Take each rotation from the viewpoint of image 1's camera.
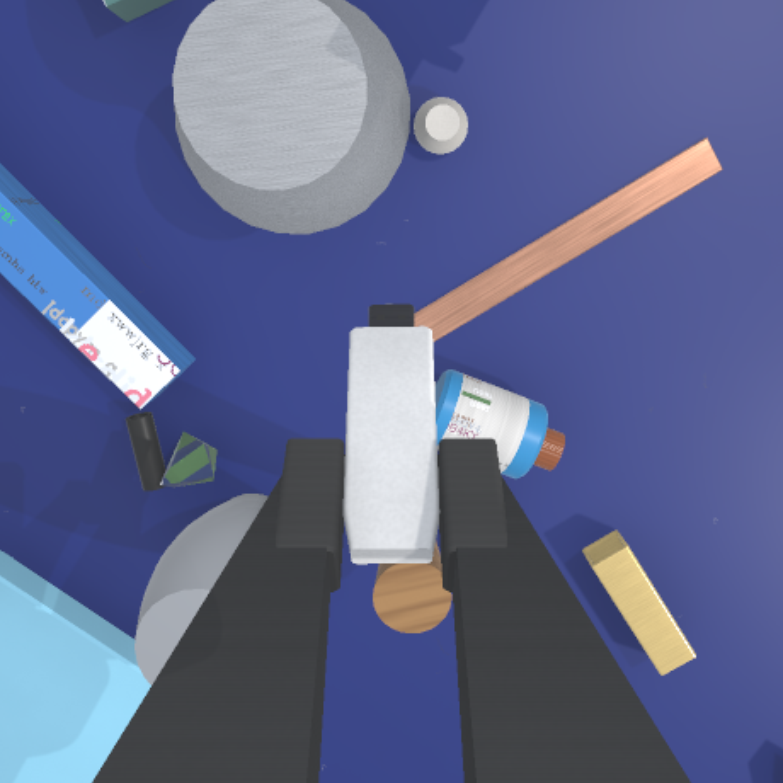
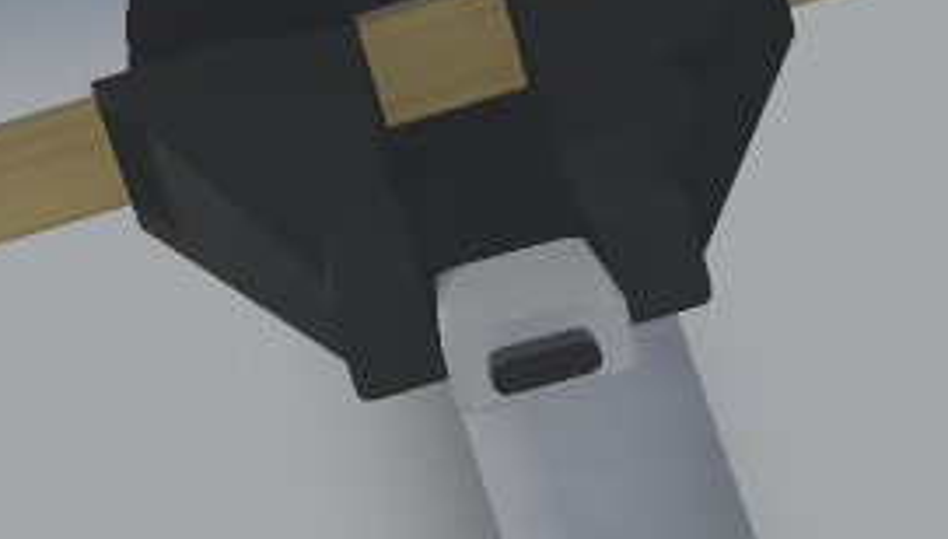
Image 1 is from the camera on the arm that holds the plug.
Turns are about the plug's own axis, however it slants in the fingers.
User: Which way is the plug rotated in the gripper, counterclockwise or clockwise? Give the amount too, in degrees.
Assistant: 1.4 degrees counterclockwise
